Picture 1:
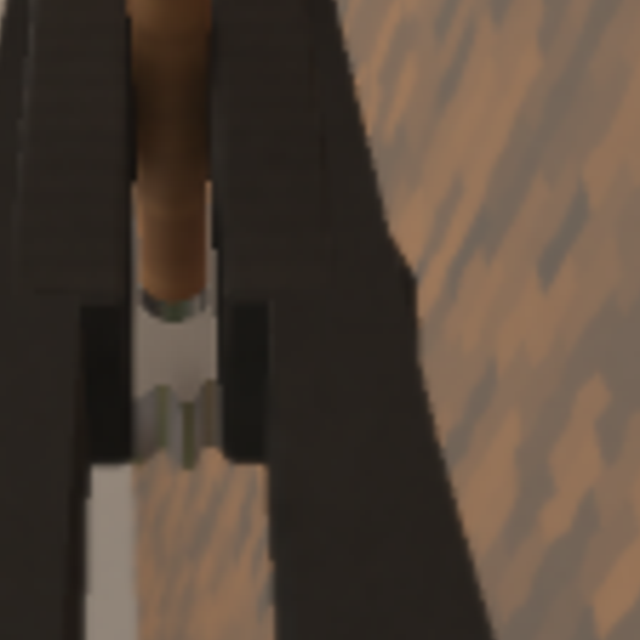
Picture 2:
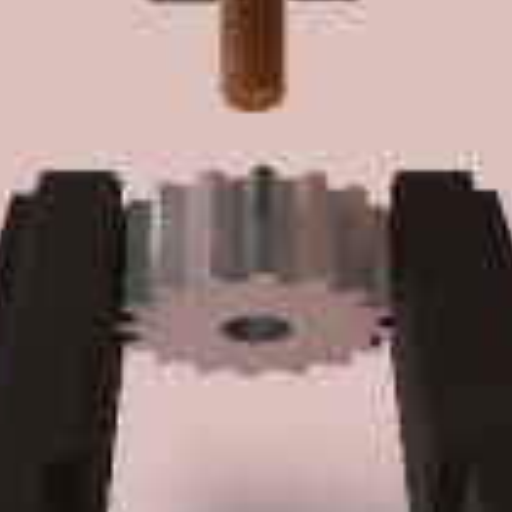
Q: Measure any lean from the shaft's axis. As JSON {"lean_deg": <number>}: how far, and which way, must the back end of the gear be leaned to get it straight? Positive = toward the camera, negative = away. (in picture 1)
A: {"lean_deg": -4}
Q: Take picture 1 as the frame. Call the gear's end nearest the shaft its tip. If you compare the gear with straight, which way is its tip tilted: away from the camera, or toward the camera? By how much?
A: Away from the camera, 4 degrees
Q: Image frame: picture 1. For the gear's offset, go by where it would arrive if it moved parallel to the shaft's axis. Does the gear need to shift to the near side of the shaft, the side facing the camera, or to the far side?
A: near
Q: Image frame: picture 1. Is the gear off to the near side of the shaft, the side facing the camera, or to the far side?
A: far
